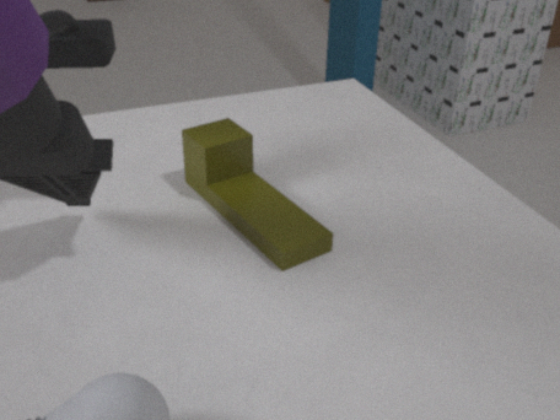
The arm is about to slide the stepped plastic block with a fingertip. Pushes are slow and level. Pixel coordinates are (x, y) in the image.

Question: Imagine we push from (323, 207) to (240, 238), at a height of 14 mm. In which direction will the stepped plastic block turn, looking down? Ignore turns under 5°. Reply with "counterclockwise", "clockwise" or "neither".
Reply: clockwise
